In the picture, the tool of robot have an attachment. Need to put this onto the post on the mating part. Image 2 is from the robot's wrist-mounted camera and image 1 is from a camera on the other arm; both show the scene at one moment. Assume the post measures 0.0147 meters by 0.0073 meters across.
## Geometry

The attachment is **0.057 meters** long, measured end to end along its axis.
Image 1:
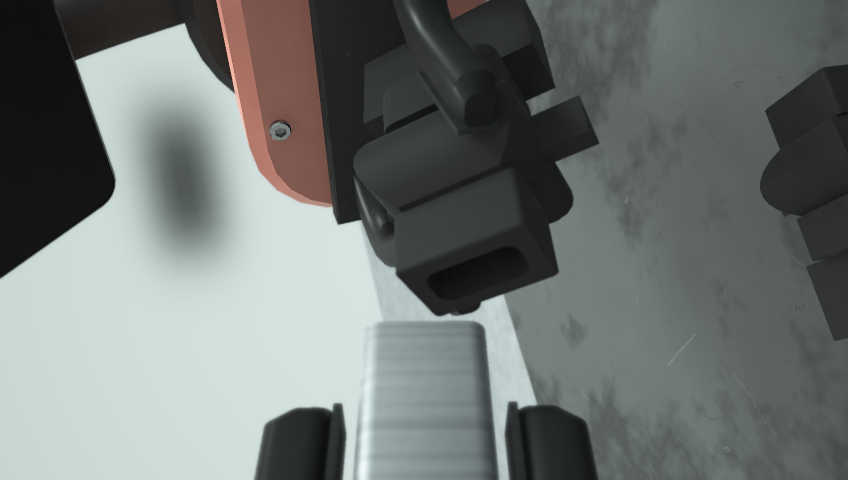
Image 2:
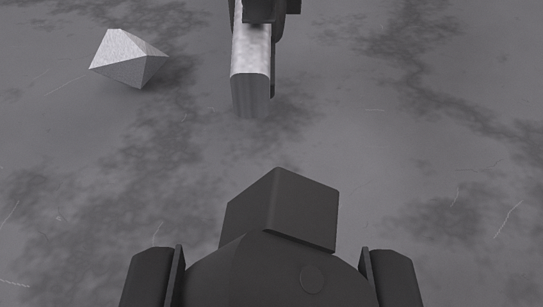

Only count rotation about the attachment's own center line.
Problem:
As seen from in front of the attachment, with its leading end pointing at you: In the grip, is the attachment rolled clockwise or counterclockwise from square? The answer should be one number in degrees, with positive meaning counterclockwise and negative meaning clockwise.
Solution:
29
